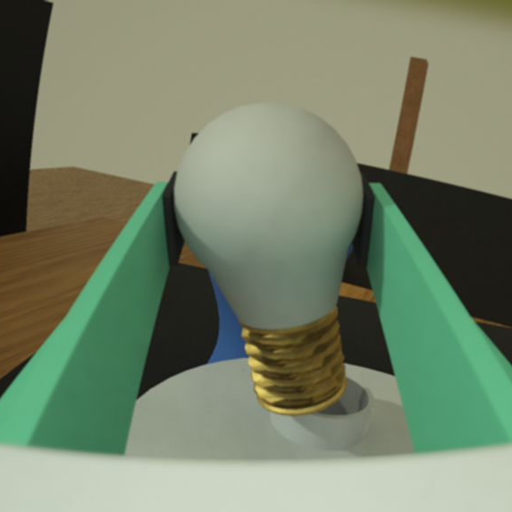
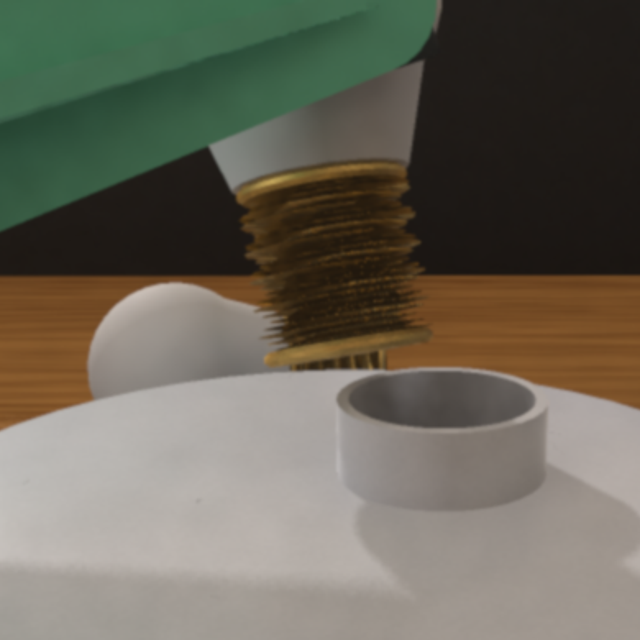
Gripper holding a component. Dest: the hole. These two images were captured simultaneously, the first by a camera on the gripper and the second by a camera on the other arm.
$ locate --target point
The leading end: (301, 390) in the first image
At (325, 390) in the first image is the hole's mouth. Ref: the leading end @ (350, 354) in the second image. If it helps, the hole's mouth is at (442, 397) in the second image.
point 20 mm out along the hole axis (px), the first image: (338, 331)
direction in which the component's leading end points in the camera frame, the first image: [0.14, 0.94, 0.31]
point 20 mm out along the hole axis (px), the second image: (443, 260)
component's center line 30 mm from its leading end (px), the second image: (316, 151)
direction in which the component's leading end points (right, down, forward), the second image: [0.16, 0.99, 0.01]
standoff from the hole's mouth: 5.3 mm
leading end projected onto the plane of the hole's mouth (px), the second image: (350, 388)
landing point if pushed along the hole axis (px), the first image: (298, 406)

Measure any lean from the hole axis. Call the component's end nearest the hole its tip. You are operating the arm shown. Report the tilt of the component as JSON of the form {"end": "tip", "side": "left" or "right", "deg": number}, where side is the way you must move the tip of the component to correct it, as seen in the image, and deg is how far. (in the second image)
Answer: {"end": "tip", "side": "left", "deg": 9.1}

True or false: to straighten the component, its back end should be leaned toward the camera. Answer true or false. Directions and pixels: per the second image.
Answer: true

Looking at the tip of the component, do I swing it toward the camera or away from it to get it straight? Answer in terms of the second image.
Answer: Away

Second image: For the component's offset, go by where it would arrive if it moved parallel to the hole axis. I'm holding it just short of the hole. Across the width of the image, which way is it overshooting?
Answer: To the left.

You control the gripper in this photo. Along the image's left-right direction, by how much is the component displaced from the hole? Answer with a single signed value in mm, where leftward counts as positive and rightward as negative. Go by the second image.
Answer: +13.3 mm

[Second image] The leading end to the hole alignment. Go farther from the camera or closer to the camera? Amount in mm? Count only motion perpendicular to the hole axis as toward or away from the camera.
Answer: closer, 4.3 mm

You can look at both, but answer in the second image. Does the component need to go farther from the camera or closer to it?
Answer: Closer to the camera, by 4.3 mm.

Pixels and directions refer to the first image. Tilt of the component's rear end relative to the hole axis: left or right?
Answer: left

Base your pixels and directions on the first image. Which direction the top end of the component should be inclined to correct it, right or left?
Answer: It should be inclined to the right.
